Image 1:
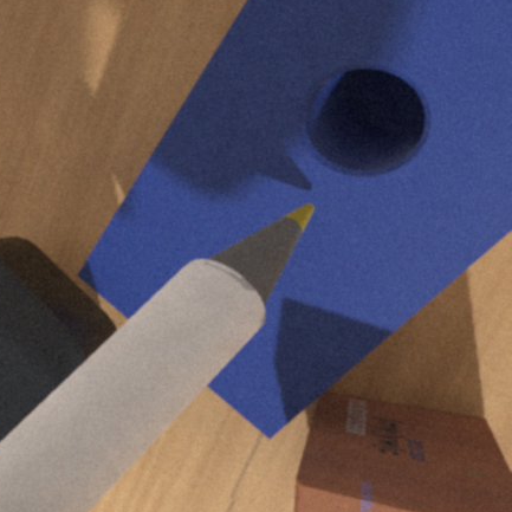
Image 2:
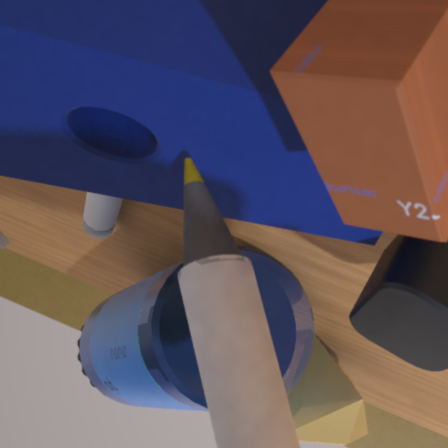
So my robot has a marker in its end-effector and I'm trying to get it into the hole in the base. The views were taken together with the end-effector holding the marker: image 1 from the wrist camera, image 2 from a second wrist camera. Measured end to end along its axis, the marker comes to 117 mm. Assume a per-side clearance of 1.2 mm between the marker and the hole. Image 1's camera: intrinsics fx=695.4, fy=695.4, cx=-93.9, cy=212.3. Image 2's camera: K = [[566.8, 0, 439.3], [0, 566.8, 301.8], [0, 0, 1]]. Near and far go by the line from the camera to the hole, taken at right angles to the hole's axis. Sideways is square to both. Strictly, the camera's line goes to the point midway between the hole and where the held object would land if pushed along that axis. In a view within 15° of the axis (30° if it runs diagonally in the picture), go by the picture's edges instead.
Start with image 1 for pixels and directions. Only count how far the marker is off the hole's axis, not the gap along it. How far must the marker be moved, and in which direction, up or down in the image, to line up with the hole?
13 mm up
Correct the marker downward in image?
No
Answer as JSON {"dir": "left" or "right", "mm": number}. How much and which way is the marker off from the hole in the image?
{"dir": "left", "mm": 2}
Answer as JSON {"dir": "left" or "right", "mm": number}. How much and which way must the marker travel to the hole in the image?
{"dir": "right", "mm": 2}
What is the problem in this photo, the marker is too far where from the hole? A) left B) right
A
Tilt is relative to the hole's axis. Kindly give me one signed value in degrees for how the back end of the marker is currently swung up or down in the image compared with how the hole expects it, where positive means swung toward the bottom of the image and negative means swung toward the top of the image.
+19°
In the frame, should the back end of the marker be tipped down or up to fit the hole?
up
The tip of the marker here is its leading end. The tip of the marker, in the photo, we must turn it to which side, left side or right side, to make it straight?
left
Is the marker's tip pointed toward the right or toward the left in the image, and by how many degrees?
Toward the right, 8°
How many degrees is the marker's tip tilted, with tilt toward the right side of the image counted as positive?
8°
